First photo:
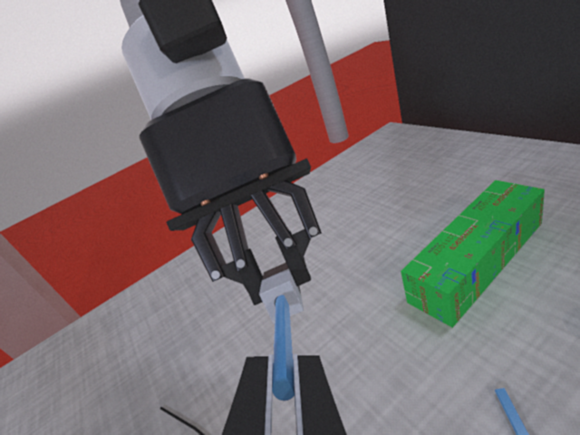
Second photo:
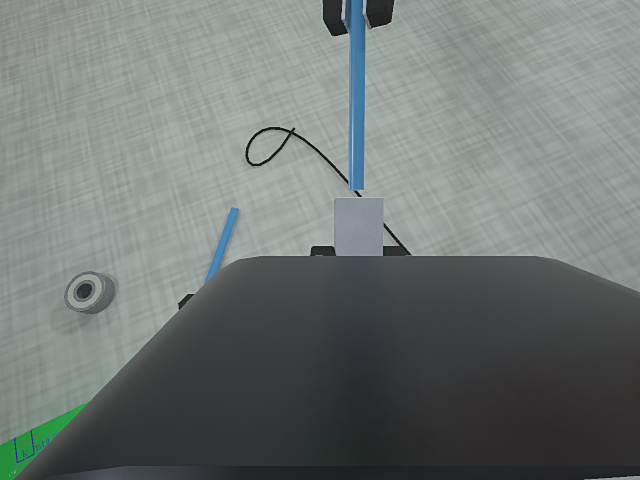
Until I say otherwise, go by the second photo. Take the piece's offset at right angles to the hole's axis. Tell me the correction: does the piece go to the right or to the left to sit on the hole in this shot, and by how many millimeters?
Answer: To the right, 1 millimeter

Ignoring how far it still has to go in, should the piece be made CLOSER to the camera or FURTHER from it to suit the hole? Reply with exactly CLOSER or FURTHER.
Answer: FURTHER

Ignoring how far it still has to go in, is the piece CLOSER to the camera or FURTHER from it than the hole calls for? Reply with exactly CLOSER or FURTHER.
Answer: CLOSER
